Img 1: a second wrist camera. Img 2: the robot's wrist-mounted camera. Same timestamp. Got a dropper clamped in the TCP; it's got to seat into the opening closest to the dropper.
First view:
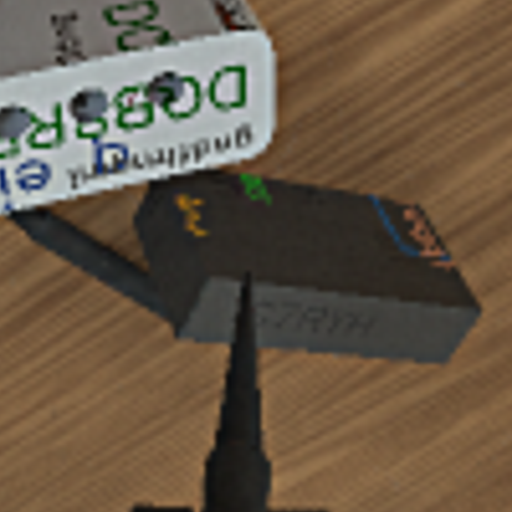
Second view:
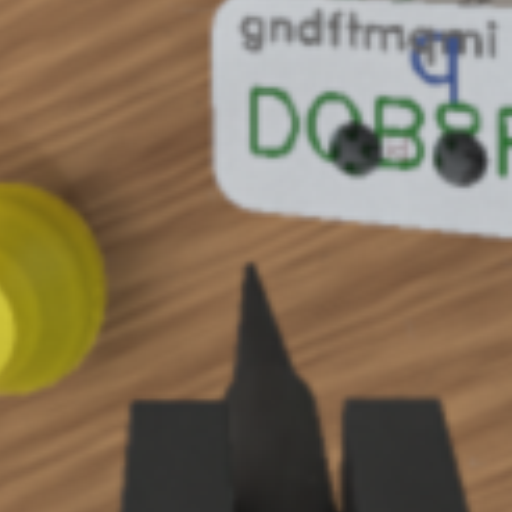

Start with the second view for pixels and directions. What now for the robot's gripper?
Tilt the dropper's rear end 20° left, pivoting on its tip. Then guide it straight in.
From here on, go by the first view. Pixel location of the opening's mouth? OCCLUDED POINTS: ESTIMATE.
x=165, y=89
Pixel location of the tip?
x=248, y=274
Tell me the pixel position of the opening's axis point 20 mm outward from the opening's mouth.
x=199, y=166
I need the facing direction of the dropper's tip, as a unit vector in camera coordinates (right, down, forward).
[0.04, -0.75, 0.66]
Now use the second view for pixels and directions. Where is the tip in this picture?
x=249, y=268
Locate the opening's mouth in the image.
x=355, y=149
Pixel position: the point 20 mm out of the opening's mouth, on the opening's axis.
x=313, y=196
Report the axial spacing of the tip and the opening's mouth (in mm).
44
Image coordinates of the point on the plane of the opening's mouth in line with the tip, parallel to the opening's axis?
x=355, y=150
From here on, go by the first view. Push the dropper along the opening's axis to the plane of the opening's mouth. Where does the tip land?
x=165, y=88
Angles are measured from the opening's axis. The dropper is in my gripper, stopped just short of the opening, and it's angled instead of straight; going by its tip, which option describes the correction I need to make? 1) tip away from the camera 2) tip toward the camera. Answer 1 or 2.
2
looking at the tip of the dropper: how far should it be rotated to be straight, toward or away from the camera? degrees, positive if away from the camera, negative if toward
-7°
